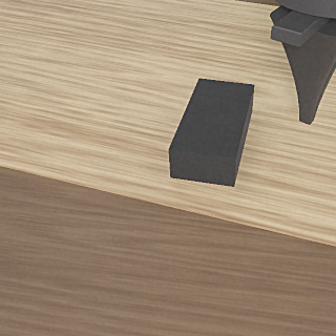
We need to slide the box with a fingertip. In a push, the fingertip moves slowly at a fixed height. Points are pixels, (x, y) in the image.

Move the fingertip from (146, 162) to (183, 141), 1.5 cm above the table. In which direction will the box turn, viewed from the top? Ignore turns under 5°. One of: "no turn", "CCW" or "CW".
CCW
